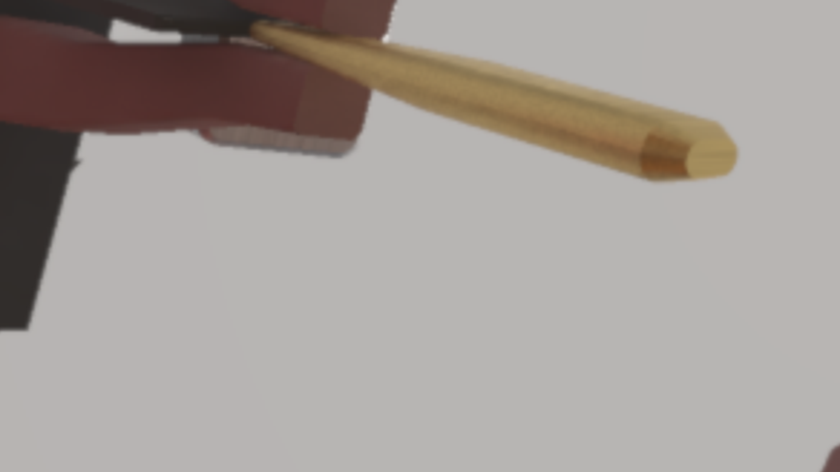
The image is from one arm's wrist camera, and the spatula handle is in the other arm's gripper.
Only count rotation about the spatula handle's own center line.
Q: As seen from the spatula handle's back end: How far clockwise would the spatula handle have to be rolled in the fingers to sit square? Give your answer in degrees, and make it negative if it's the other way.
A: -6.6

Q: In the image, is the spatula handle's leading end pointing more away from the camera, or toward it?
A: toward

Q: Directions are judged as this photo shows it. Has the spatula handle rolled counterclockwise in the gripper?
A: yes
